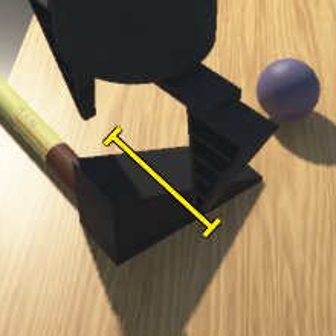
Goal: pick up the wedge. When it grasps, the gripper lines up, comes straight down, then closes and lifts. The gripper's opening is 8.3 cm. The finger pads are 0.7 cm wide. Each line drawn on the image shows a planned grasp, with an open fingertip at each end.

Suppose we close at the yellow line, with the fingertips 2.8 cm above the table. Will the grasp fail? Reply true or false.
false
